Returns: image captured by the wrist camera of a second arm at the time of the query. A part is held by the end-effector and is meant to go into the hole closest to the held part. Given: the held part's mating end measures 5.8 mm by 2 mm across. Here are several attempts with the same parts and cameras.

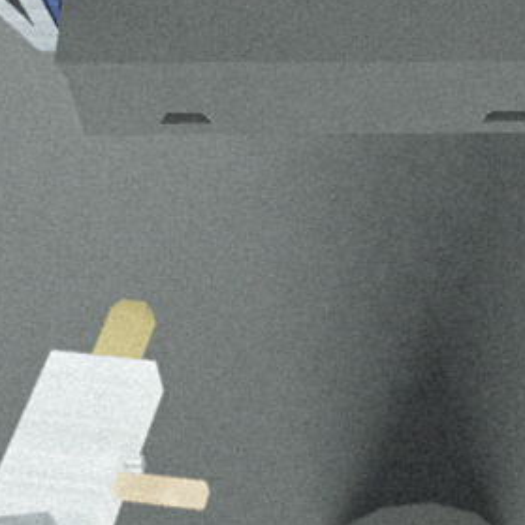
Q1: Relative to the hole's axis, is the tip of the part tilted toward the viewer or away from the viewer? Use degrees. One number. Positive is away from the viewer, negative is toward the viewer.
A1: +12.6
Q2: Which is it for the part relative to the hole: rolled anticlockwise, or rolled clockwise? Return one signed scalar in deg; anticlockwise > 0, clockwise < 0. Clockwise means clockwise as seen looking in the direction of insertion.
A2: +5.0

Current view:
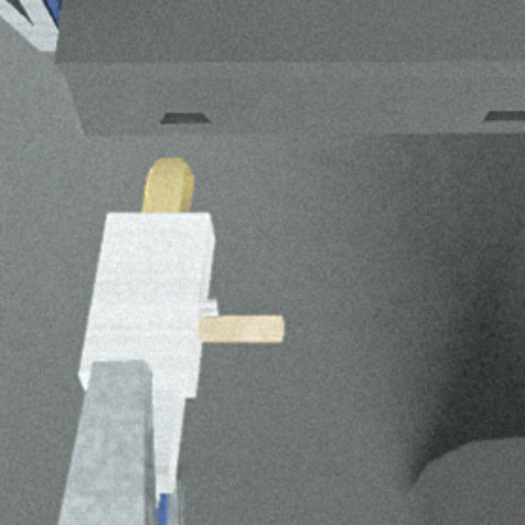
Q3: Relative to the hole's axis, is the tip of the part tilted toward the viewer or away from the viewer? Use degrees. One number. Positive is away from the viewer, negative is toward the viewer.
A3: +6.9
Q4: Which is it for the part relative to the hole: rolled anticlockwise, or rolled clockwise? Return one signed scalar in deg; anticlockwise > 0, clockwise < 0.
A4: +1.9

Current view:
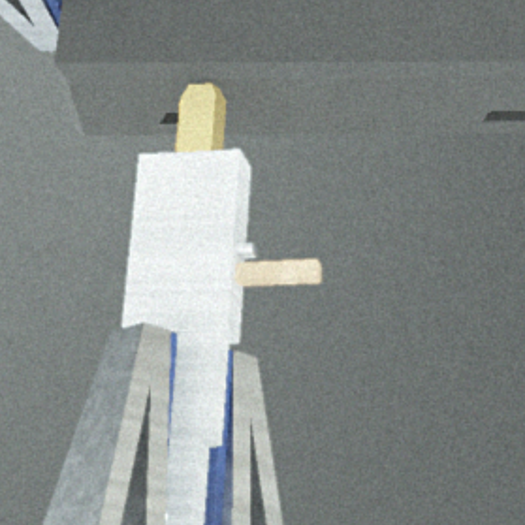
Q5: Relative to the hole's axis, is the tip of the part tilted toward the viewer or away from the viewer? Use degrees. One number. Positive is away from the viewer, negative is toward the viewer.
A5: -7.2
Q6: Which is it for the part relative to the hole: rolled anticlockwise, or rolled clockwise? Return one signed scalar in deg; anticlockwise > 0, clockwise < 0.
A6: +9.3
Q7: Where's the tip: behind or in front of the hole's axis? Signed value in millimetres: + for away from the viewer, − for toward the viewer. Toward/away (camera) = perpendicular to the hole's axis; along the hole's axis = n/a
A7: -10

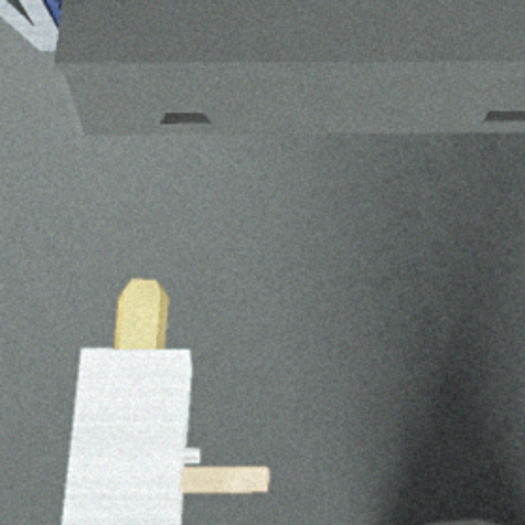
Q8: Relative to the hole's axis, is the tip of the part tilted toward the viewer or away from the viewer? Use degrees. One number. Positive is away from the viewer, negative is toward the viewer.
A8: +0.1
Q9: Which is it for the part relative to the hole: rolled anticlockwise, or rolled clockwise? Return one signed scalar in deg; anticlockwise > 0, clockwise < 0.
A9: -3.1
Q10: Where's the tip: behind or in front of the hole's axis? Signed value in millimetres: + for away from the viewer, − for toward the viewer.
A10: +2

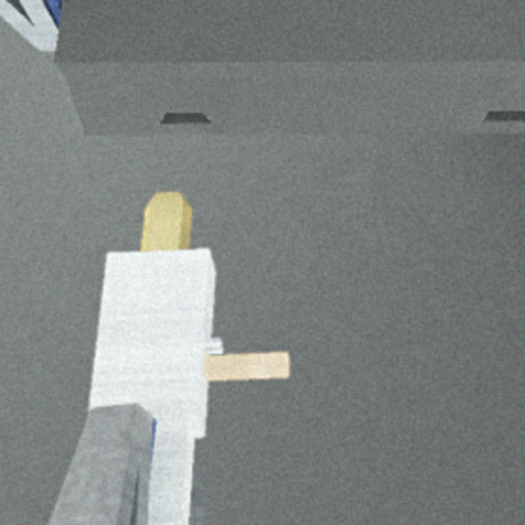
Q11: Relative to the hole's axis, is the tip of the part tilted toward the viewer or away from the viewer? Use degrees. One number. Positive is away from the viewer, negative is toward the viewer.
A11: +5.0
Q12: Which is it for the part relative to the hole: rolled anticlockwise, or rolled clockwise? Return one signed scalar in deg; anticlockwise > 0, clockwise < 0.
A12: +2.7
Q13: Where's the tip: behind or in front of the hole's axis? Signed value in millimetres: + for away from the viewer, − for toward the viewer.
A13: +2

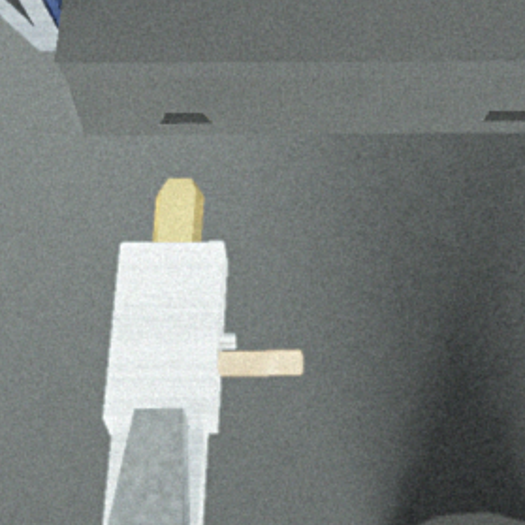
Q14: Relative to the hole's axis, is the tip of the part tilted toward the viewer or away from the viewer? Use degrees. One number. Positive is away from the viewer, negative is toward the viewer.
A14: 0.0
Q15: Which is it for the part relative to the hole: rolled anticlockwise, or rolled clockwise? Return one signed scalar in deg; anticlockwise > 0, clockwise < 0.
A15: 0.0
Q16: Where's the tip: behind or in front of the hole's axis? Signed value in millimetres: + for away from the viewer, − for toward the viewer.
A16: 0

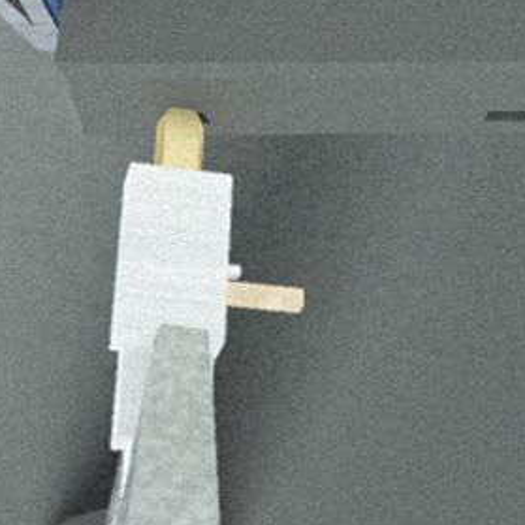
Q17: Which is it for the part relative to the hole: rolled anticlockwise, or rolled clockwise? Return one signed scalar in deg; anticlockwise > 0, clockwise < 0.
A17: -16.9
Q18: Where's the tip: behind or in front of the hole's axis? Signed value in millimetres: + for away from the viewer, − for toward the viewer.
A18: -3

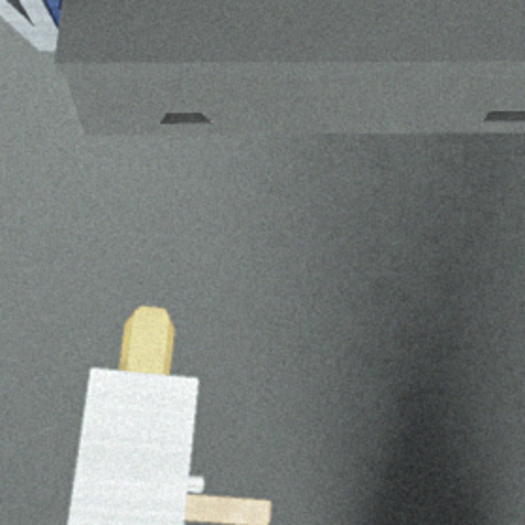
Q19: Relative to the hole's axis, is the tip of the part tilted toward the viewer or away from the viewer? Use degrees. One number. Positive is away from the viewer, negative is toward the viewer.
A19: +5.0
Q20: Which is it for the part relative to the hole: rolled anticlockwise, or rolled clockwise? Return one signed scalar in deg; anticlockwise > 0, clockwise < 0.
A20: -12.1
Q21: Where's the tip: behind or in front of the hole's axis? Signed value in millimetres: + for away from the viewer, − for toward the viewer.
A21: +4
